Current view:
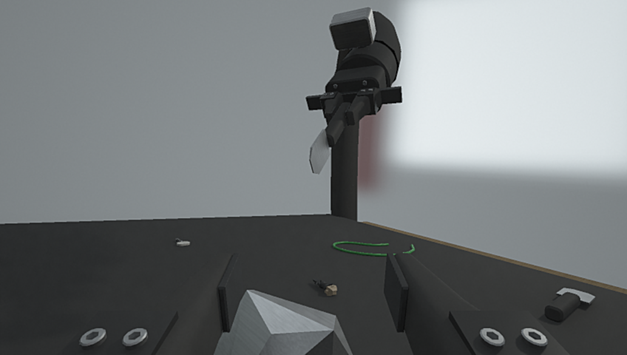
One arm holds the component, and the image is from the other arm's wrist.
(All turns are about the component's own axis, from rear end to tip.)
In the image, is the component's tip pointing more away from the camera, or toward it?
toward
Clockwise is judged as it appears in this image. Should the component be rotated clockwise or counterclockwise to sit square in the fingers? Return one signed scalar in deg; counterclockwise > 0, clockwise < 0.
2
